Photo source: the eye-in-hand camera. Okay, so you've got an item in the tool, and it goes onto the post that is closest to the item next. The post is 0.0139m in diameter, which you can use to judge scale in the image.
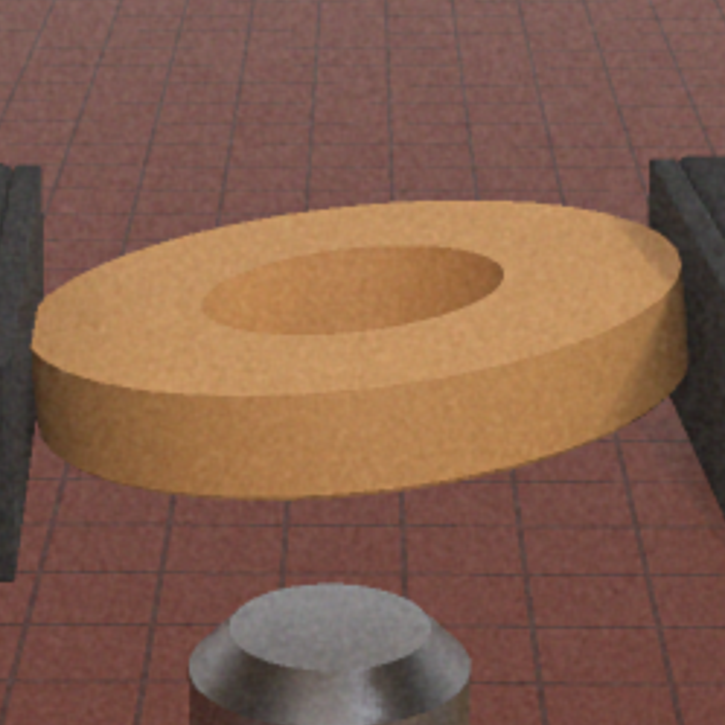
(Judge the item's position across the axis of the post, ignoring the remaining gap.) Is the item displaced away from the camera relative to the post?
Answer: Yes
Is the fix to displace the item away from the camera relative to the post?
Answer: No
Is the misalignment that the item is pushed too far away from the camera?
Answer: Yes
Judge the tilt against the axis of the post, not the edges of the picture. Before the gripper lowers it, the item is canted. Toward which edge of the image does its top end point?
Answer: Left
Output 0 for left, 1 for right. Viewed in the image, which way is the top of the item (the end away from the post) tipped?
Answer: 0
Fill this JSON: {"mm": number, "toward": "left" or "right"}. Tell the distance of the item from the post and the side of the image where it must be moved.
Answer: {"mm": 1.6, "toward": "left"}
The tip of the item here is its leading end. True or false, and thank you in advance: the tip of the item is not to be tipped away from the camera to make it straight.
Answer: False
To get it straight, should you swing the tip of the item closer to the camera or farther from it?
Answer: farther
